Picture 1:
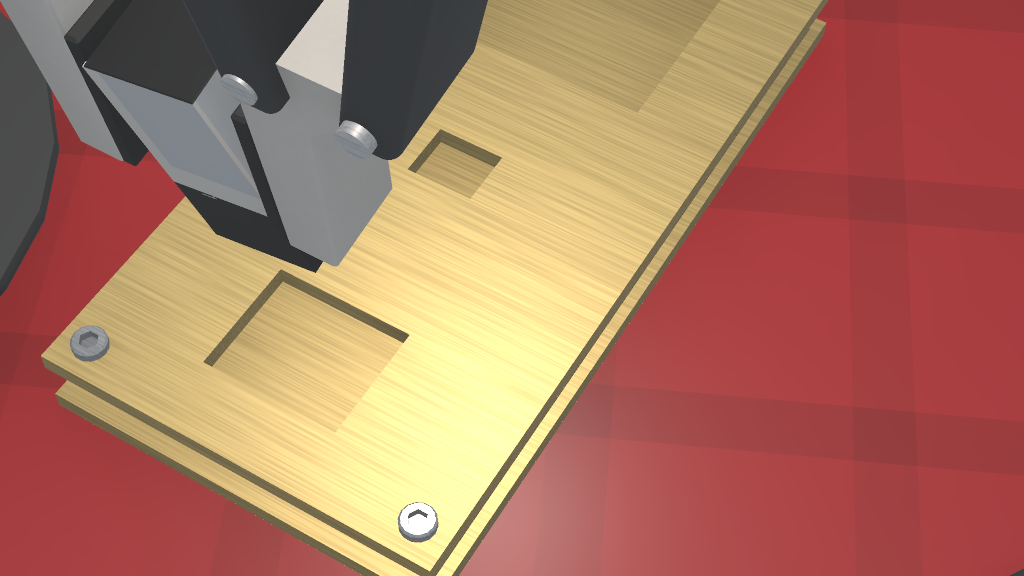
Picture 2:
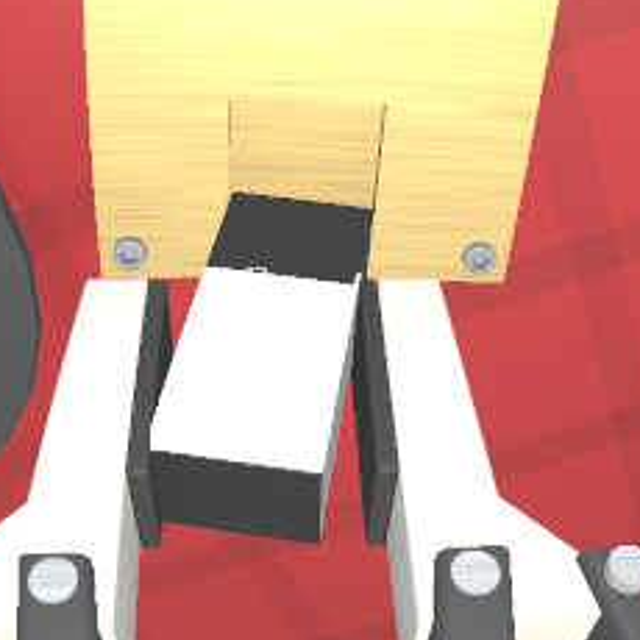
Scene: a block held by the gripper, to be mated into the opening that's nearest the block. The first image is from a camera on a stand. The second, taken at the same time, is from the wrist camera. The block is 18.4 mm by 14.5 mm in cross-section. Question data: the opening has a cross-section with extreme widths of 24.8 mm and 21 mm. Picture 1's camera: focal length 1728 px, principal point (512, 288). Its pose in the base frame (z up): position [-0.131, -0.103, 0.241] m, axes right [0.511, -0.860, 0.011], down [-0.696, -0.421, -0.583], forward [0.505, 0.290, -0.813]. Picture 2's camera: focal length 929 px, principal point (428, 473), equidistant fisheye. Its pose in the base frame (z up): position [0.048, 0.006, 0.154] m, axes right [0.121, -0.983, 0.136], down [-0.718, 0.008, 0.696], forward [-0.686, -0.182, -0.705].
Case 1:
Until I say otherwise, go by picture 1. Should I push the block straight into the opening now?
No. Swing the block's tail end 17° right, pivoting on its tip. Move the block 2.8 mm towards the camera. Then push it straight in.
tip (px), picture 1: (292, 213)
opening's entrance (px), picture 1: (307, 348)
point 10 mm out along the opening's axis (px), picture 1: (301, 311)
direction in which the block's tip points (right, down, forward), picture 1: [0.27, 0.49, 0.83]
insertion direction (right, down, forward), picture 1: [-0.01, 0.58, 0.81]
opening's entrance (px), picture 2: (304, 161)
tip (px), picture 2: (301, 240)
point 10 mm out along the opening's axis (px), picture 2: (305, 188)
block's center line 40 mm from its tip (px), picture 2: (237, 491)
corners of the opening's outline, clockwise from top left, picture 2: (228, 100), (386, 105), (374, 218), (227, 216)
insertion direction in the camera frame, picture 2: [-0.14, -0.70, 0.70]
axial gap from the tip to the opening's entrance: 30.7 mm
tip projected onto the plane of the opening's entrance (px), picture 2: (297, 146)
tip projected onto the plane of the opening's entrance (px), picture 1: (310, 333)
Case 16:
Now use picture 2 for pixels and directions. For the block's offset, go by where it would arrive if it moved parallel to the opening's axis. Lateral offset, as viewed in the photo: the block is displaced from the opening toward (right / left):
Left
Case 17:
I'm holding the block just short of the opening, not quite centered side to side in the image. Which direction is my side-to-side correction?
Rightward.
